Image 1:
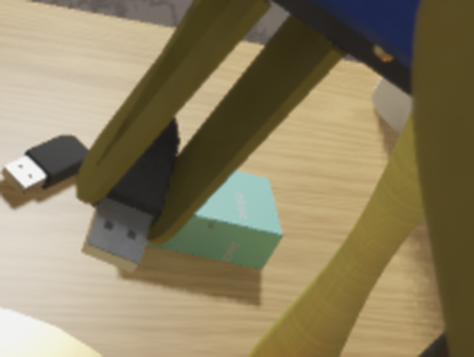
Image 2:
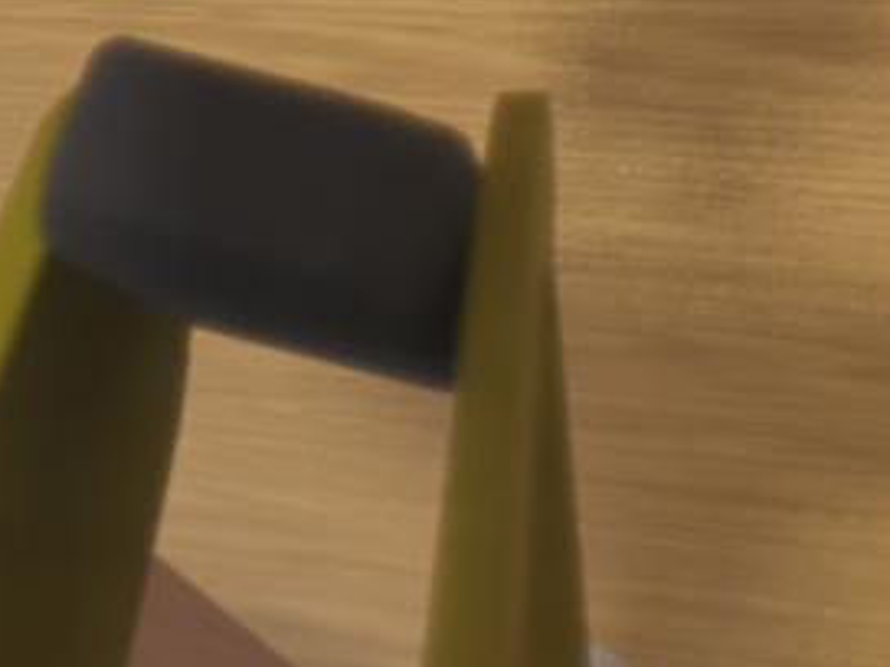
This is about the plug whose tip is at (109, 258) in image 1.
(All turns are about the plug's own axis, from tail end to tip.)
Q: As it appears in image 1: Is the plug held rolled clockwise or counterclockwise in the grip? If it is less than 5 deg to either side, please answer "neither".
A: counterclockwise
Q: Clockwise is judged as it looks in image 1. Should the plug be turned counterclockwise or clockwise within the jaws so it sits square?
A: clockwise
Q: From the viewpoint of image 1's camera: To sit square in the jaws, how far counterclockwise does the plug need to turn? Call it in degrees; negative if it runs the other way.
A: -15
